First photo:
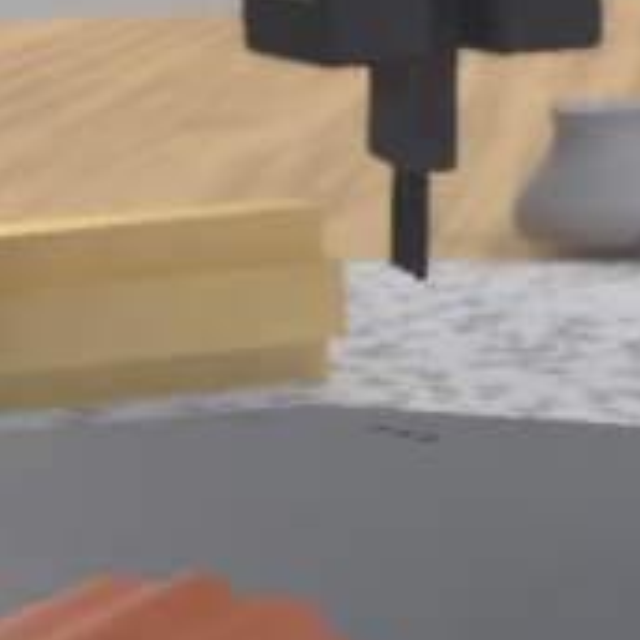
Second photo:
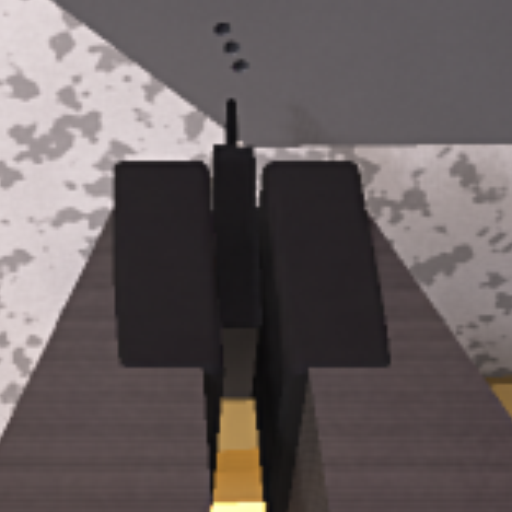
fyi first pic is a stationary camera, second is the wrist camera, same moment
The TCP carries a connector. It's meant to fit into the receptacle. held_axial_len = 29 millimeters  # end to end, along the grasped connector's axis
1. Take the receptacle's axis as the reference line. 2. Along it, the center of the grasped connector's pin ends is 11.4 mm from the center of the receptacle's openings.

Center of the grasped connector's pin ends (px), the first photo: [409, 272]
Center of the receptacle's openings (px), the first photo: [402, 433]
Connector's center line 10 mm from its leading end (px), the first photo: [411, 130]
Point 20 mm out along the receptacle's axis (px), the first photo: [388, 150]
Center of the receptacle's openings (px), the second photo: [231, 48]
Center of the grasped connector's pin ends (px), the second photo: [229, 125]
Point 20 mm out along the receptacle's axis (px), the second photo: [246, 194]
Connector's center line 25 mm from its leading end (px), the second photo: [234, 328]
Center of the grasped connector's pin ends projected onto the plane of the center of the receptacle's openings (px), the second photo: [222, 45]
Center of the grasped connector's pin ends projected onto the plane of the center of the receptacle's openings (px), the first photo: [416, 432]

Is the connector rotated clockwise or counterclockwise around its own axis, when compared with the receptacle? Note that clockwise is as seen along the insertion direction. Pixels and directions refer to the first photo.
Clockwise

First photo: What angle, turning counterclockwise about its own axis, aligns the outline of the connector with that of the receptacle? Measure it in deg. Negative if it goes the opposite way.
24

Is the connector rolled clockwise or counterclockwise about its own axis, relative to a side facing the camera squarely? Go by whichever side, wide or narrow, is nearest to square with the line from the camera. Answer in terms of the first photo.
Counterclockwise

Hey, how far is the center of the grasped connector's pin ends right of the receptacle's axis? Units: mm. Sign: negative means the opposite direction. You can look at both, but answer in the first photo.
1
